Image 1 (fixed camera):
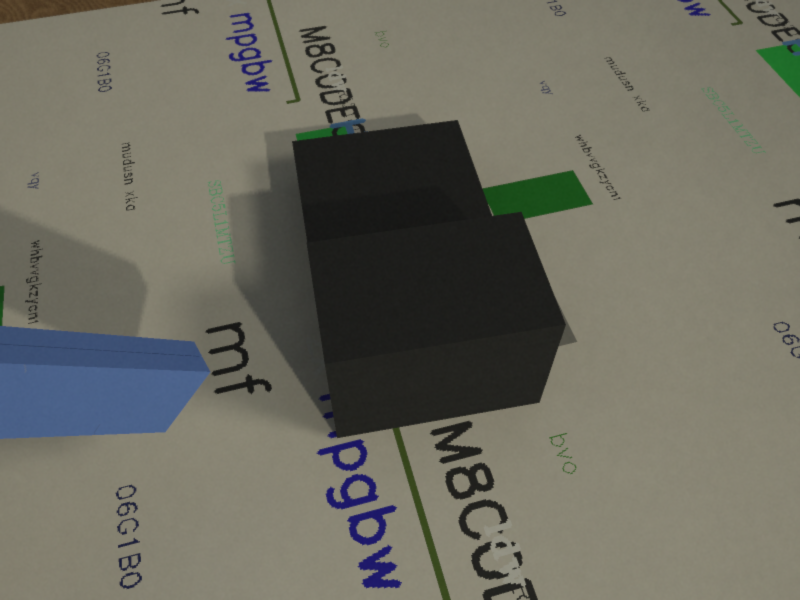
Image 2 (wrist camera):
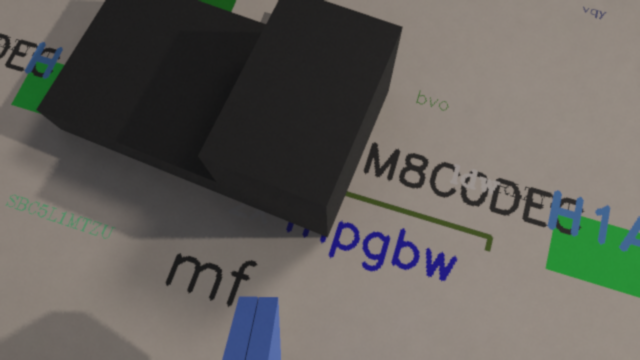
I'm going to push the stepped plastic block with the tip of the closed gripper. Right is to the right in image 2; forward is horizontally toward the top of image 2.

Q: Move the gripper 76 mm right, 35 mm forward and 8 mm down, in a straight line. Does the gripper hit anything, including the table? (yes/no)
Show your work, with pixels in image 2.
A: Path of the gripper's tip: (261, 326) to (560, 187)
Height above the table: 30 mm to 22 mm
Nothing is in the way.
Answer: no
